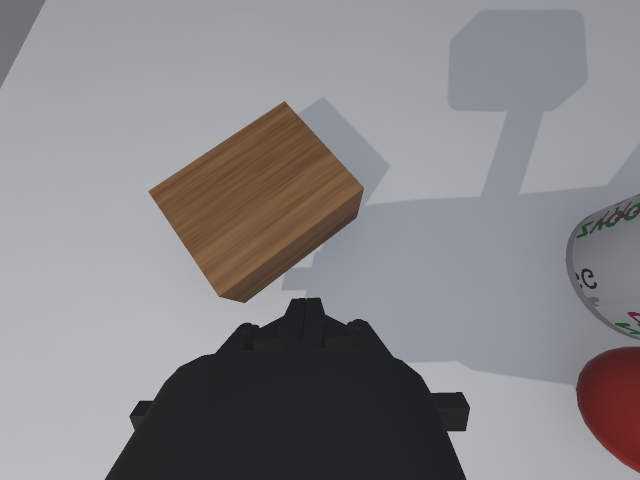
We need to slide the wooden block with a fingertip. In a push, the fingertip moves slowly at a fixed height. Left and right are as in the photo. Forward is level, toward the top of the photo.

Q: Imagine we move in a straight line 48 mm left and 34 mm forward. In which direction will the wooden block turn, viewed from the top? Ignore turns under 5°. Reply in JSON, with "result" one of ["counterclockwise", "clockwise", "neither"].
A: {"result": "clockwise"}
